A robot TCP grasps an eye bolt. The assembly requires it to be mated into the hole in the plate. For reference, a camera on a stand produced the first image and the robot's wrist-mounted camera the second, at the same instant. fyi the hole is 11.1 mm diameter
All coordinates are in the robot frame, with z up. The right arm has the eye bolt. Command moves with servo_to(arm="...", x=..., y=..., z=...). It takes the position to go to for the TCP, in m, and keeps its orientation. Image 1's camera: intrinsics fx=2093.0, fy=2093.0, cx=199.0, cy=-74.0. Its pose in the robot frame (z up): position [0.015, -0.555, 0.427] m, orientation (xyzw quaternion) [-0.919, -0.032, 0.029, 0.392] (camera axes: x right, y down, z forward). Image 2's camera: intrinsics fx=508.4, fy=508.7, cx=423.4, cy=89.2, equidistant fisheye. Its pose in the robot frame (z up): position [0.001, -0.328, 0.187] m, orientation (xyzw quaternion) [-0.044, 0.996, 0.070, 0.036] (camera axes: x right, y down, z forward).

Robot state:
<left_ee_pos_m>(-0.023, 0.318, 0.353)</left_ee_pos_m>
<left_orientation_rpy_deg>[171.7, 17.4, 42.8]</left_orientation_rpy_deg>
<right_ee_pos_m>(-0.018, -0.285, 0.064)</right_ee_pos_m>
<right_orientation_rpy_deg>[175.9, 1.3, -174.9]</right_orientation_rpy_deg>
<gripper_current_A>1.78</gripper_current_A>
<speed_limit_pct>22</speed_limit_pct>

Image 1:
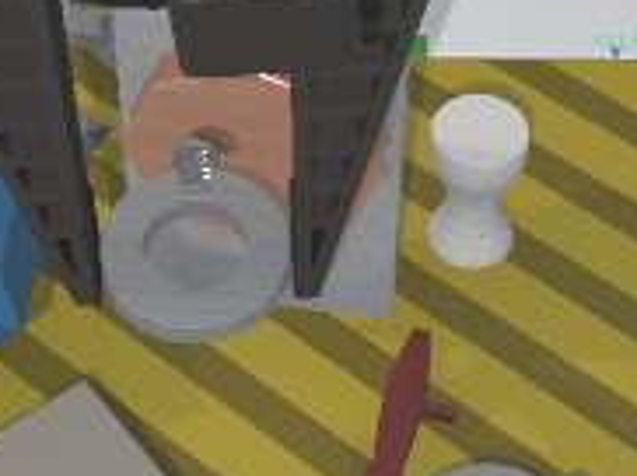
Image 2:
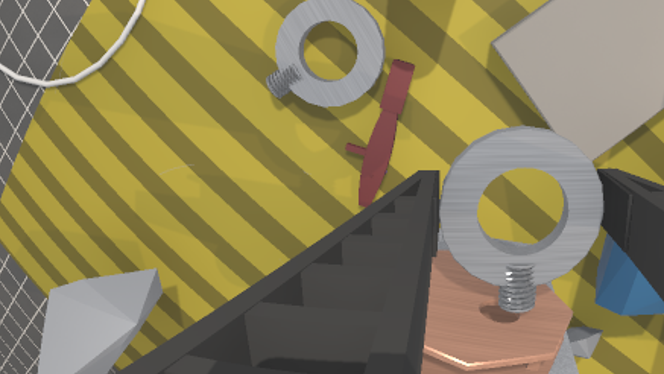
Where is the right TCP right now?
(-0.018, -0.285, 0.064)

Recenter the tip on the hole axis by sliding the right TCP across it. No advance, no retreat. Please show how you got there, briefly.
Now at (-0.018, -0.285, 0.064)
Move by (0.004, 0.000, 0.001)
x: -0.018 + 0.004 = -0.014
y: -0.285 + 0.000 = -0.285
z: 0.064 + 0.001 = 0.065
Final answer: servo_to(arm="right", x=-0.014, y=-0.285, z=0.065)

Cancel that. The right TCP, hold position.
servo_to(arm="right", x=-0.018, y=-0.285, z=0.064)

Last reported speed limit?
22%
